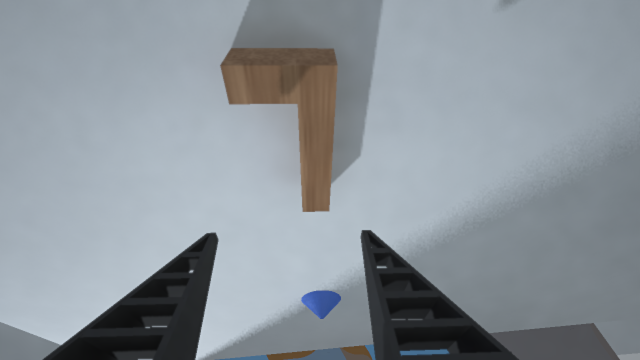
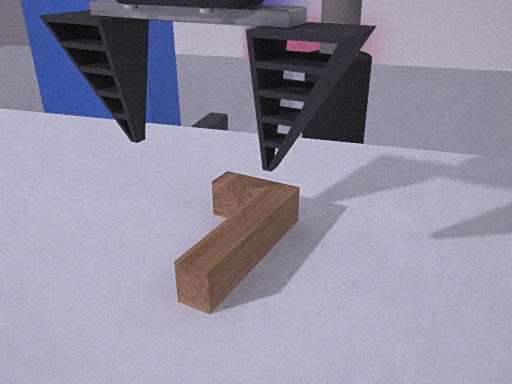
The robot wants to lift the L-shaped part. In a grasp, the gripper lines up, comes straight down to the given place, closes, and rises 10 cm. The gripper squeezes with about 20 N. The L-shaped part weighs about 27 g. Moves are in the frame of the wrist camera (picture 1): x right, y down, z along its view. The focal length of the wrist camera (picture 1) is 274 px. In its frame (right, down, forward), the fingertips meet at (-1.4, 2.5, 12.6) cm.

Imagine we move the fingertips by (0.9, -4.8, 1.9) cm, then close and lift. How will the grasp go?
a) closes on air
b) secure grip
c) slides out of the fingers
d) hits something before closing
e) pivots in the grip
b

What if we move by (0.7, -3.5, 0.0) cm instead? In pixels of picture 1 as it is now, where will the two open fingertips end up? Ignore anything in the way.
(233, 158) and (376, 157)
